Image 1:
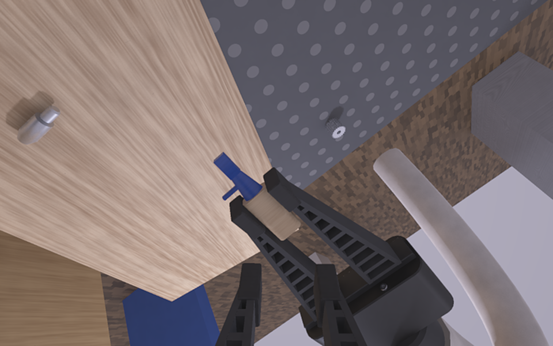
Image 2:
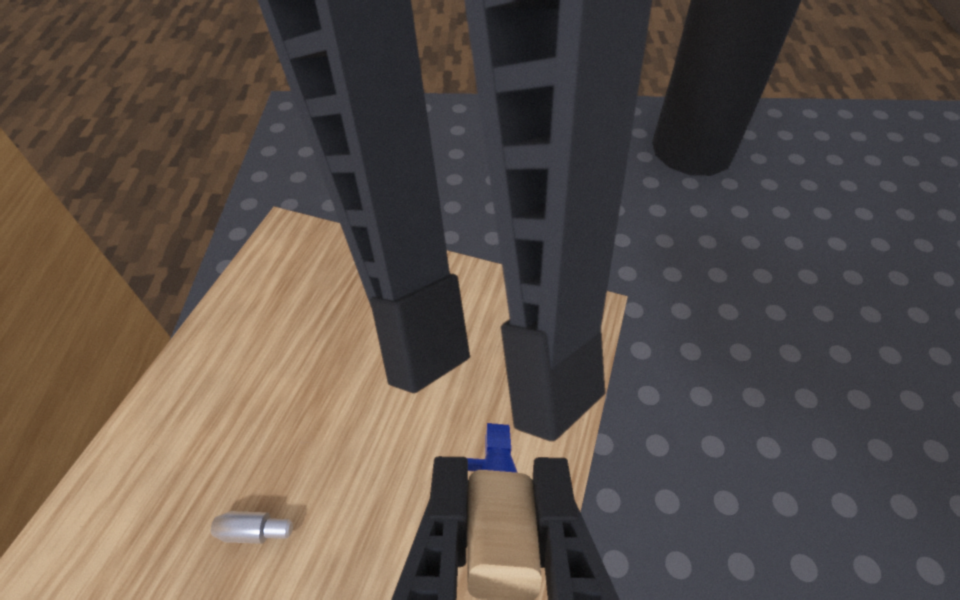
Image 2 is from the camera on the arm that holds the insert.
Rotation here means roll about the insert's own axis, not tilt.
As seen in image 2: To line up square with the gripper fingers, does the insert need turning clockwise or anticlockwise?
Anticlockwise
